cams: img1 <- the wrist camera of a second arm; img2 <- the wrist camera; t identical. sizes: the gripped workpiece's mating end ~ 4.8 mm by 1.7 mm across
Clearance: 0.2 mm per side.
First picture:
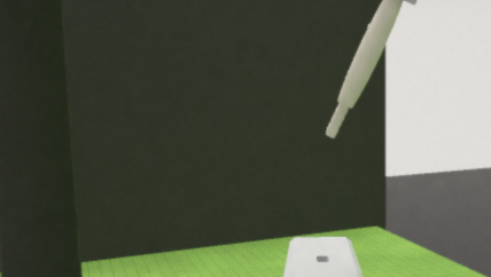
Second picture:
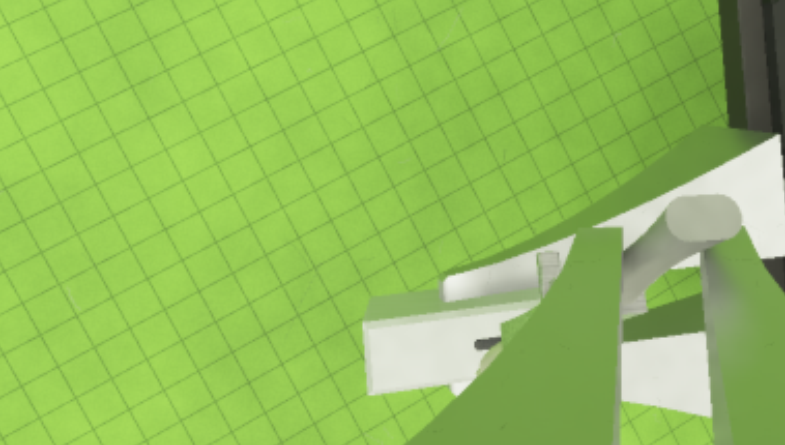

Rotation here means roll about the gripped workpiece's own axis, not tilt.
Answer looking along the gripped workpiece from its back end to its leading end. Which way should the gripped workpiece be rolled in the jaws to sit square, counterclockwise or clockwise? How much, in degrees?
clockwise, 9°
